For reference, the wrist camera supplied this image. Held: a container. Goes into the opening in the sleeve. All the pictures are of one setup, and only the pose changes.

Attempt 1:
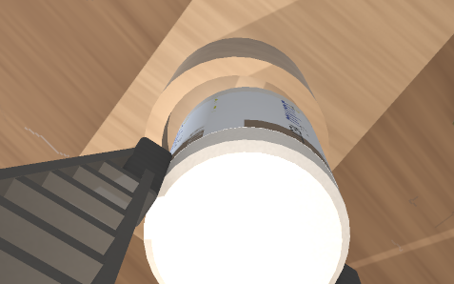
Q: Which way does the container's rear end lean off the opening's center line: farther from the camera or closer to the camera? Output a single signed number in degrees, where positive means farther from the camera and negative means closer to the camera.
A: 0.0

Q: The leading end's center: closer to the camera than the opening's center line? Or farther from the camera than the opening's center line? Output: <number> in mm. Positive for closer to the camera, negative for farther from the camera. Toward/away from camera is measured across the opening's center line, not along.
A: -1.6

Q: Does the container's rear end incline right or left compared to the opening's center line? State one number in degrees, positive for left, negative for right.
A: 0.0
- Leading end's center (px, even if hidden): (246,157)
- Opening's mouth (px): (236,150)
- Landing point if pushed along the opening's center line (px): (246,156)
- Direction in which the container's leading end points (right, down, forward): [0.00, -0.35, 0.94]

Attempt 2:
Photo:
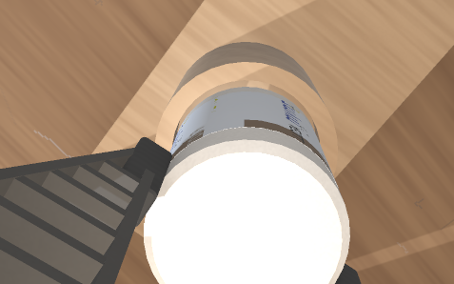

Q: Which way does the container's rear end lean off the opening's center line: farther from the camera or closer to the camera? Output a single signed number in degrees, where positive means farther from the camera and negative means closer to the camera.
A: 0.0

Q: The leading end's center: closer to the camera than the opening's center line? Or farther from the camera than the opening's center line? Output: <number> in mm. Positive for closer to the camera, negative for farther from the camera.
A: 0.0

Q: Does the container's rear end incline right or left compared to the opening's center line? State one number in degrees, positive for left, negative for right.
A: 0.0
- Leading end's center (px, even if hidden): (246,157)
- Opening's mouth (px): (246,154)
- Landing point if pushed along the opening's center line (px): (246,154)
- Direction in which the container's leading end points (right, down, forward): [0.00, -0.35, 0.94]

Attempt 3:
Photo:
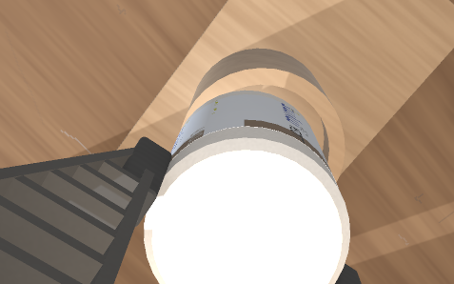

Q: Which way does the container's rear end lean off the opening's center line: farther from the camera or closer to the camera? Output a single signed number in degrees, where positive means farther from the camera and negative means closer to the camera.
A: -1.4

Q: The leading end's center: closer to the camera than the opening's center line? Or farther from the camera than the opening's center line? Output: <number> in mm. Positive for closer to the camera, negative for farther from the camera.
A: 3.7

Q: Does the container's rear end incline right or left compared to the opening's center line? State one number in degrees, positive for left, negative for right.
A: 0.0
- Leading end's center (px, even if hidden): (246,161)
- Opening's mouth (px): (261,152)
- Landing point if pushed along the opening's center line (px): (246,142)
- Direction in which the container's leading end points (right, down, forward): [0.00, -0.33, 0.94]

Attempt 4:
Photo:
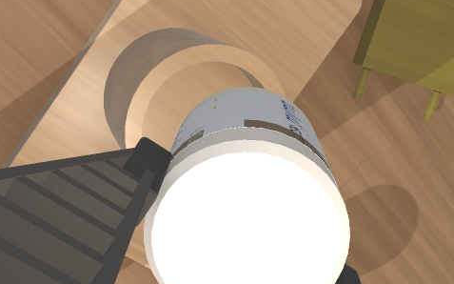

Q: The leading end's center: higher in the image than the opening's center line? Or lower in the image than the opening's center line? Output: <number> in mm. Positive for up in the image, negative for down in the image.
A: -3.2

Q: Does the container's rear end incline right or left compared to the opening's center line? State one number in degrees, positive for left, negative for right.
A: 19.7
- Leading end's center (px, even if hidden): (246,157)
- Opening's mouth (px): (211,131)
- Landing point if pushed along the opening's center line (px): (225,139)
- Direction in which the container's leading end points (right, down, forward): [0.00, -0.35, 0.94]

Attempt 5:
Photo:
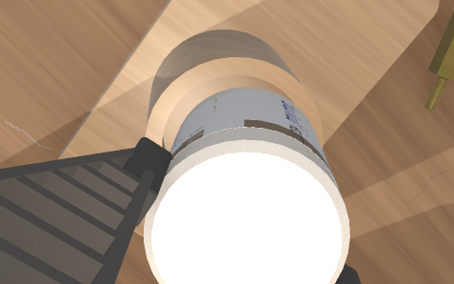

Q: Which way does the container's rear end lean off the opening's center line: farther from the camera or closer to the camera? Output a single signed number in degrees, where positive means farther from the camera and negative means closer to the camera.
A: -5.2

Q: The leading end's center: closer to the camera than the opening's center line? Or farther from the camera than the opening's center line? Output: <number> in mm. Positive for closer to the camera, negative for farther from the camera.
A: -1.2

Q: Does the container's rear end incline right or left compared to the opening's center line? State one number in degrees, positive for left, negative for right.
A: 4.9
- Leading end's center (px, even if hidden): (246,157)
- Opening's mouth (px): (235,147)
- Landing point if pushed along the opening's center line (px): (243,148)
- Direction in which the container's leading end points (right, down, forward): [0.00, -0.35, 0.94]
